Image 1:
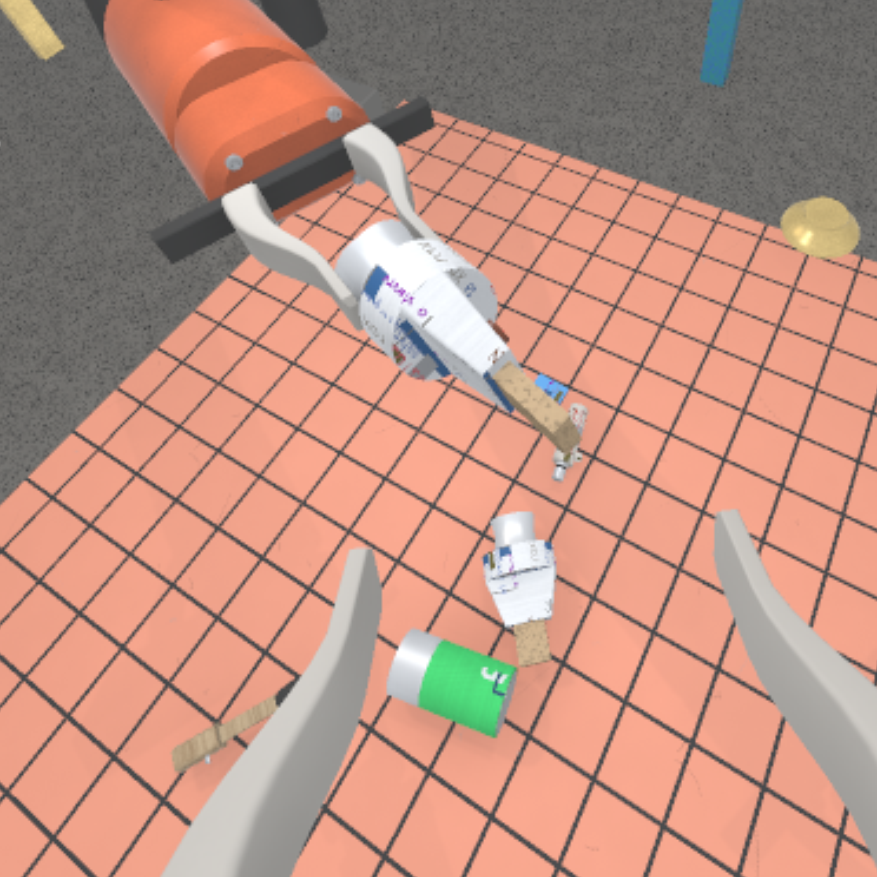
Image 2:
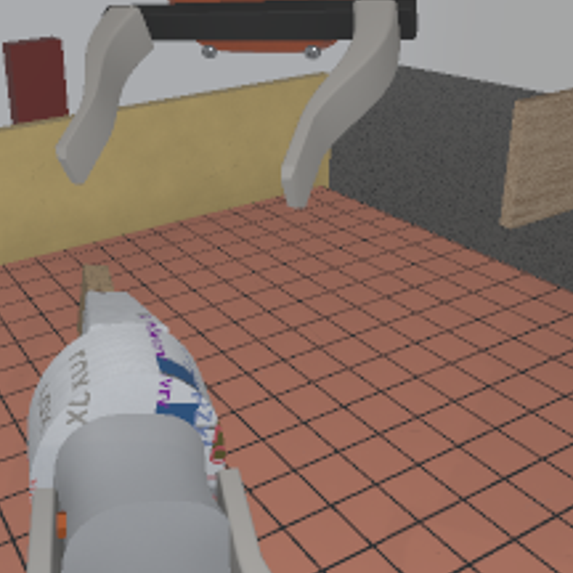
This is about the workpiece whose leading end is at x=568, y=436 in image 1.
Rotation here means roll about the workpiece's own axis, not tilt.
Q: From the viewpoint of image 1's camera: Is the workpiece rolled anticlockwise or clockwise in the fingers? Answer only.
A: anticlockwise
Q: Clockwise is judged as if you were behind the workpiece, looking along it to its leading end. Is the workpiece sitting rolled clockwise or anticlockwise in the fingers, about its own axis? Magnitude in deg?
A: 11° clockwise
